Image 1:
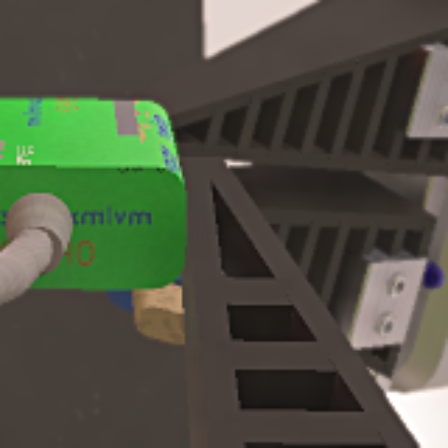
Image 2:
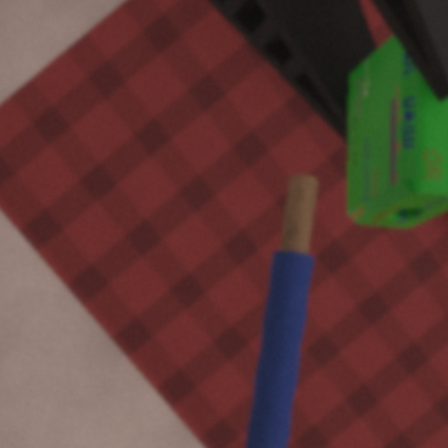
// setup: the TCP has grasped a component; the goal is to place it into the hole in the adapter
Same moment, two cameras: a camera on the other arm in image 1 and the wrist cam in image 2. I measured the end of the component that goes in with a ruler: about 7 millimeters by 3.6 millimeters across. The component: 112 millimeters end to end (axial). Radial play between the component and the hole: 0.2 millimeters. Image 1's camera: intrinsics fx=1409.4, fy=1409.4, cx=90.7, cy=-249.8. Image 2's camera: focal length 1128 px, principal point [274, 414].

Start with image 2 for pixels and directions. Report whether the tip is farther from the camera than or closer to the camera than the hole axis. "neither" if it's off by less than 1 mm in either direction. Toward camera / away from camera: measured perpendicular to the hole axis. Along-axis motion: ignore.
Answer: closer
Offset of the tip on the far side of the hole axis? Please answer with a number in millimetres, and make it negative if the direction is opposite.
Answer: -21.0
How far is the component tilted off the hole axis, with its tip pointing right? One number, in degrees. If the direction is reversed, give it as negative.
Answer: 7
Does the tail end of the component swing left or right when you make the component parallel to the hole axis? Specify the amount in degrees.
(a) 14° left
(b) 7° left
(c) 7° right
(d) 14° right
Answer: c
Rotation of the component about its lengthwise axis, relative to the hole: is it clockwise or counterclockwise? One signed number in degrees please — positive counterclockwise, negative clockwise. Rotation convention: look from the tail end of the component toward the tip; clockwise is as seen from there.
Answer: 15
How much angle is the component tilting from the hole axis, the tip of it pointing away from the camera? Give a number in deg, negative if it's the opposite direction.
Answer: 3
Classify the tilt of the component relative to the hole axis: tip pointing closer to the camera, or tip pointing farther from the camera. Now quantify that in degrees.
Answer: farther, 3°
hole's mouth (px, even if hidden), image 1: [42, 146]
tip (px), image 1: [166, 325]
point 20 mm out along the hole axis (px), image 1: [44, 94]
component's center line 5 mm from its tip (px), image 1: [163, 311]
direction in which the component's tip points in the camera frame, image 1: [0.02, -0.07, -1.00]
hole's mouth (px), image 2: [407, 213]
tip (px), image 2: [303, 182]
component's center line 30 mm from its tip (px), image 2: [270, 410]
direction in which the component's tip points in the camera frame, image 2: [0.14, -0.99, 0.08]
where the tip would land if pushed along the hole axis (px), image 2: [303, 178]
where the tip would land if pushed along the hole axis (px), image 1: [166, 327]
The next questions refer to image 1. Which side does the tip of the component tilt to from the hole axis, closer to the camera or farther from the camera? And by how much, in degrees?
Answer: closer, 7°
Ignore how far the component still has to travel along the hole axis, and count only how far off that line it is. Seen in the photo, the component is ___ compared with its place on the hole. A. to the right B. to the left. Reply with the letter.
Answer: A
